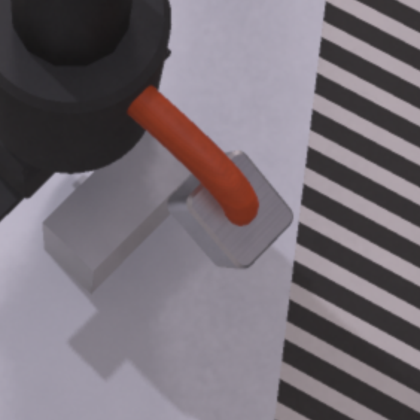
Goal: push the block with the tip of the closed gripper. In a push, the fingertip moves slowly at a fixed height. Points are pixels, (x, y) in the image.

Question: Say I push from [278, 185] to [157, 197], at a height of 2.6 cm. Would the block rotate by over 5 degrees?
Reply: Yes
